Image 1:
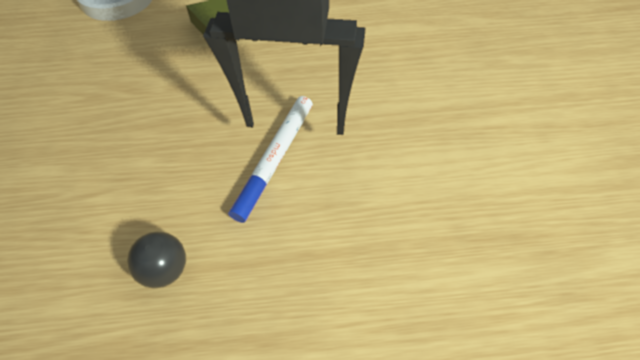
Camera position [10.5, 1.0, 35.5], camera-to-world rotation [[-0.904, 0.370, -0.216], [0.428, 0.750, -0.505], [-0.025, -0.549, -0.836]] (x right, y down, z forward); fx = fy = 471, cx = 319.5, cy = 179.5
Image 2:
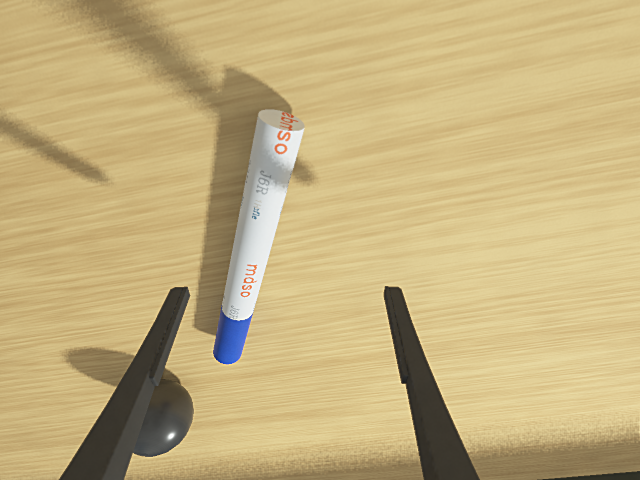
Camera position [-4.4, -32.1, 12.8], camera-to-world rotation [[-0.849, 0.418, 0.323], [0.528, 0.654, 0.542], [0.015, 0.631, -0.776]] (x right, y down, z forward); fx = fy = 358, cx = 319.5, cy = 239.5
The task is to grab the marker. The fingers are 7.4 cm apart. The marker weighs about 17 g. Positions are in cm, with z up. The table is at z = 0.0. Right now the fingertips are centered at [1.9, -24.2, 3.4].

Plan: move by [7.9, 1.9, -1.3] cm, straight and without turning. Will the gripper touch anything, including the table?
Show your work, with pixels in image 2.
Path of the gripper's tip: [287, 290] to [182, 349]
Height above the table: 3.4 cm to 2.1 cm
Nothing is in the way.
Answer: No

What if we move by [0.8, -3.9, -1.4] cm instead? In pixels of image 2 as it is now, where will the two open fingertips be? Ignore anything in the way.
[105, 207] and [312, 207]

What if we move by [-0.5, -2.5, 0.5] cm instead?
[141, 250] and [367, 250]
